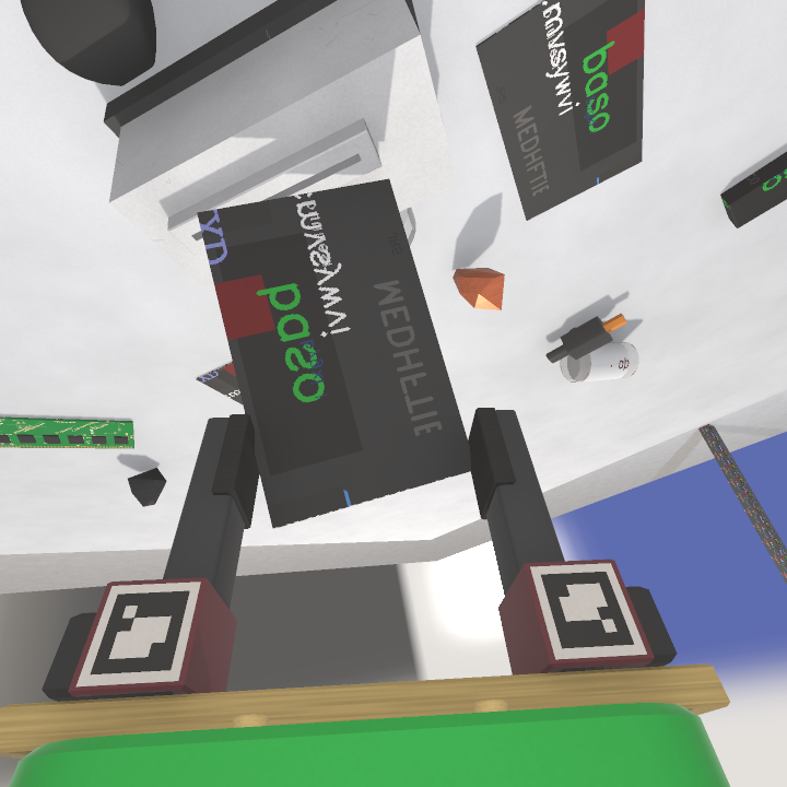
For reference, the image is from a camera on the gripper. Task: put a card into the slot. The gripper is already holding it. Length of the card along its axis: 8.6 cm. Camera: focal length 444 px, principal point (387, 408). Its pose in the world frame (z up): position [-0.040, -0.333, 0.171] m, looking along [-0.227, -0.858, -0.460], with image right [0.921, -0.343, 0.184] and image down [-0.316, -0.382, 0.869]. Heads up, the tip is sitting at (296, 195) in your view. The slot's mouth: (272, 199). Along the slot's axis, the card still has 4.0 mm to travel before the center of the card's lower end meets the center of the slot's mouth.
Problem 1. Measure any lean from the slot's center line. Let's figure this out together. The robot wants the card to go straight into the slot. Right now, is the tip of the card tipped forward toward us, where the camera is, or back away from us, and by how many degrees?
Forward toward us, 19.5 degrees.
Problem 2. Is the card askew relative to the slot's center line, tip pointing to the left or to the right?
Left
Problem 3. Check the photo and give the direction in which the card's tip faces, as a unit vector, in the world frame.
[0.03, 0.36, -0.93]
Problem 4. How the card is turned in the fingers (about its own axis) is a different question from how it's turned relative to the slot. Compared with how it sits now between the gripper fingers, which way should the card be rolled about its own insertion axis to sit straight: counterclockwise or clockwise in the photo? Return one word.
counterclockwise
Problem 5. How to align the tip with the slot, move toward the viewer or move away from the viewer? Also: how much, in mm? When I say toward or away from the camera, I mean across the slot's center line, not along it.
Away, 3.9 mm
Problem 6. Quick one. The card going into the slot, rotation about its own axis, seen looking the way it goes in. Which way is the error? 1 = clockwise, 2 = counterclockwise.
1
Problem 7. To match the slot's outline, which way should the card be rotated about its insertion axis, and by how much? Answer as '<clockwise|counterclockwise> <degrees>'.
counterclockwise 22.7
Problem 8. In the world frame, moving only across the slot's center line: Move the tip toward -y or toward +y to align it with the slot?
-y
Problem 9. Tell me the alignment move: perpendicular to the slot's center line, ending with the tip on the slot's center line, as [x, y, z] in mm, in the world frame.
[-7.7, -0.6, 0.0]
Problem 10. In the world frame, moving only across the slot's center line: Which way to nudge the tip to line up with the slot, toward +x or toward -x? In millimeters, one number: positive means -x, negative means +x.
7.7
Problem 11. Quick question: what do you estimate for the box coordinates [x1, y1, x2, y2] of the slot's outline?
[191, 153, 361, 240]
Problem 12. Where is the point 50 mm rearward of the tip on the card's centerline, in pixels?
(342, 365)
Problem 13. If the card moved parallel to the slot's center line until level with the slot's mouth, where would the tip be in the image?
(295, 186)
